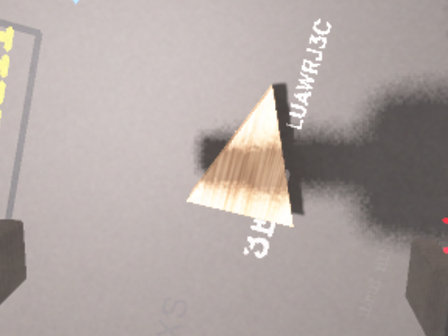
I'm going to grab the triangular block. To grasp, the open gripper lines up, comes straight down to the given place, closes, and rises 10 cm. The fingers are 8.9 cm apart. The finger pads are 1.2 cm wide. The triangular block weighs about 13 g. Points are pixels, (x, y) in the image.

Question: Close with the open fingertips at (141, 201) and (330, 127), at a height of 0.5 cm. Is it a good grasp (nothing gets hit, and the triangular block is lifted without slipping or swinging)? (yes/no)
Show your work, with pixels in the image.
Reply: Way in: clear.
The fingers overlap it by 1.3 cm from their tips.
Width at the pads: 4.5 cm
Once gripped, the pads press on it about 5° from head-on.
Weight: about 13 g
Center of mass: (251, 168), 0.7 cm horizontally from the middle of where it's gripped
The pads can hold that.
Answer: yes
